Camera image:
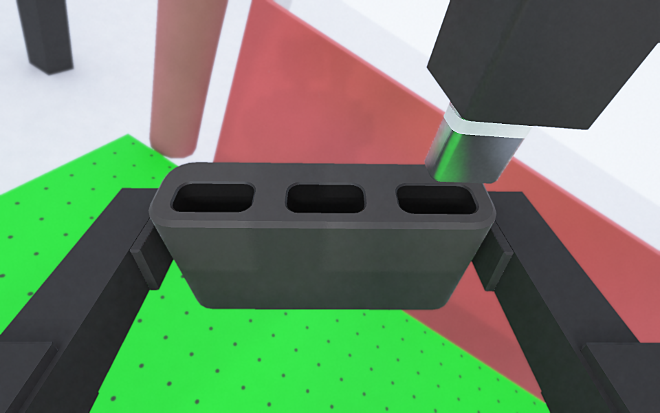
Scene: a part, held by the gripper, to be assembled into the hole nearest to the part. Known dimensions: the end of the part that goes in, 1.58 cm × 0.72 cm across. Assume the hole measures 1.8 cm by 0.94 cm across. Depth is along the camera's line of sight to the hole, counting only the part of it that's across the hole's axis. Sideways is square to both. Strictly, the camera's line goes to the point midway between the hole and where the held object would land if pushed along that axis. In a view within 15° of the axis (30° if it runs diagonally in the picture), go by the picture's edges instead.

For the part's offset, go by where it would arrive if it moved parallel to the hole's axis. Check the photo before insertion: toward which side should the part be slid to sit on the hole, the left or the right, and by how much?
The left, 3 mm
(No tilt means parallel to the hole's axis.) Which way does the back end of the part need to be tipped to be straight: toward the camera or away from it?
The back end needs to be tipped toward the camera.
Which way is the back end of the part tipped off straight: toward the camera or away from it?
The back end is tipped away from the camera.
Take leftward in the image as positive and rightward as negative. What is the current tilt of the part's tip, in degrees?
6°
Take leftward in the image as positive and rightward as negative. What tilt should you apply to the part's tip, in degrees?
-6°
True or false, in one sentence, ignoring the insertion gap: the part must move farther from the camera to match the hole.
False, it must not move farther from the camera.
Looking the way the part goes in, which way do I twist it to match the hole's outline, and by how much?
Clockwise, 6°
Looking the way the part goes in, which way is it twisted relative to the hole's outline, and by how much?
Counterclockwise, 6°
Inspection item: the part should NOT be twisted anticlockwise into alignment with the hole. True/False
True
